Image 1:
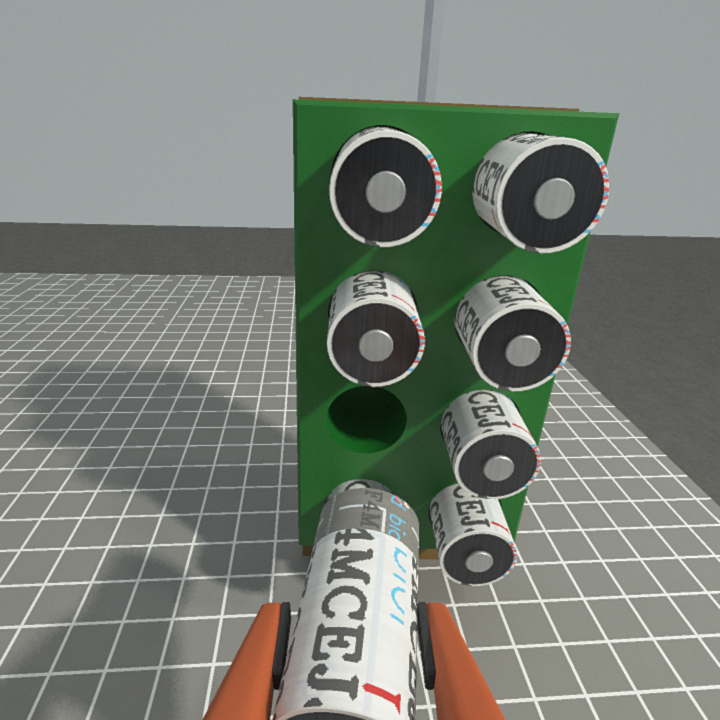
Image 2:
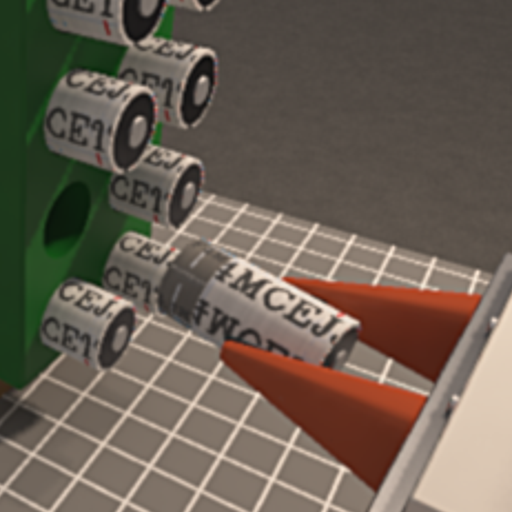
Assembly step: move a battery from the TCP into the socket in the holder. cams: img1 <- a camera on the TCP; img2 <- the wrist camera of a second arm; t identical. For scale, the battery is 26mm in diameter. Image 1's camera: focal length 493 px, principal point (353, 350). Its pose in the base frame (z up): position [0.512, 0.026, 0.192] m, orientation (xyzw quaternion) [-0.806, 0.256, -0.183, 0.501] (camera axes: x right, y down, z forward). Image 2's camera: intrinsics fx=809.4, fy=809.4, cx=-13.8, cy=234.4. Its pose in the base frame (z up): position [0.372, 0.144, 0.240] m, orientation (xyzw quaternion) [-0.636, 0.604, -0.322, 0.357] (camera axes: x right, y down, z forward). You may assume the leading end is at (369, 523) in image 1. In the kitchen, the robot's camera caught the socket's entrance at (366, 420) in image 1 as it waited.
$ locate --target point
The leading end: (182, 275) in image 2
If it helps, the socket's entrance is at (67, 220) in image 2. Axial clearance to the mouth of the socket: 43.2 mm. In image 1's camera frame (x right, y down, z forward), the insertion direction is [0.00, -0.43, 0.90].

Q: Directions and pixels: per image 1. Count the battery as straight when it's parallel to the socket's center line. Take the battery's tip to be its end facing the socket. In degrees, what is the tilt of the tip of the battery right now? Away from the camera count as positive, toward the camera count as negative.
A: -4°

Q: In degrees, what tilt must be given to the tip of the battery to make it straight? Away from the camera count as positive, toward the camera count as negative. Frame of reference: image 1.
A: +4°

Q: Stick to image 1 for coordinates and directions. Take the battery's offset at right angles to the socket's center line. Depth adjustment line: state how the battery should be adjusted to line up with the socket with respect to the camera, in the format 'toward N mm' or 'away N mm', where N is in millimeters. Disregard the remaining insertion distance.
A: toward 3.3 mm

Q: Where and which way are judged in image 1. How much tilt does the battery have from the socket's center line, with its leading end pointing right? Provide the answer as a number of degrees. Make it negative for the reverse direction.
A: 8

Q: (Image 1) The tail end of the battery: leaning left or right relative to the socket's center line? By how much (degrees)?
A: Left, 8°

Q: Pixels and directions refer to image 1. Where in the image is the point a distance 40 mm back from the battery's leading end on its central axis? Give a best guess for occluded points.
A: (348, 686)

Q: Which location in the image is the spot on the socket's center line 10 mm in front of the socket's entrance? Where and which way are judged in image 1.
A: (367, 438)

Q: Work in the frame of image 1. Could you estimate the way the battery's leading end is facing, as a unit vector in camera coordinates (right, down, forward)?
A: [0.13, -0.49, 0.86]

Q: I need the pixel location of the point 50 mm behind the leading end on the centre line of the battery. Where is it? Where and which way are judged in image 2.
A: (333, 364)

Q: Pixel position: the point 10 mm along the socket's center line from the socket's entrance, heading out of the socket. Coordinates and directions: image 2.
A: (92, 230)

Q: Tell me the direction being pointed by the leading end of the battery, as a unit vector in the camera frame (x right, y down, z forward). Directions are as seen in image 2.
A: [-0.67, -0.45, 0.59]

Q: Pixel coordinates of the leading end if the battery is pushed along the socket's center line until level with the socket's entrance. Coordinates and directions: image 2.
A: (67, 228)

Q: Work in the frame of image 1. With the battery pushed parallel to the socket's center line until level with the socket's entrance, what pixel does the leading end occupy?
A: (365, 428)

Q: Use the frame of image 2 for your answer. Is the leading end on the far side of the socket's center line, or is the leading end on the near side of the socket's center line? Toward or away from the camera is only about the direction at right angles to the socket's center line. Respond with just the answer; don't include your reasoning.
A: Far side

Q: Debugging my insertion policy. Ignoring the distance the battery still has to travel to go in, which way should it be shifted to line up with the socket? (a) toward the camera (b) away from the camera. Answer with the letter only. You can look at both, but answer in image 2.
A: a

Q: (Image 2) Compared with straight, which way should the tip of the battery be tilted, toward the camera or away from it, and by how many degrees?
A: Toward the camera, 3°
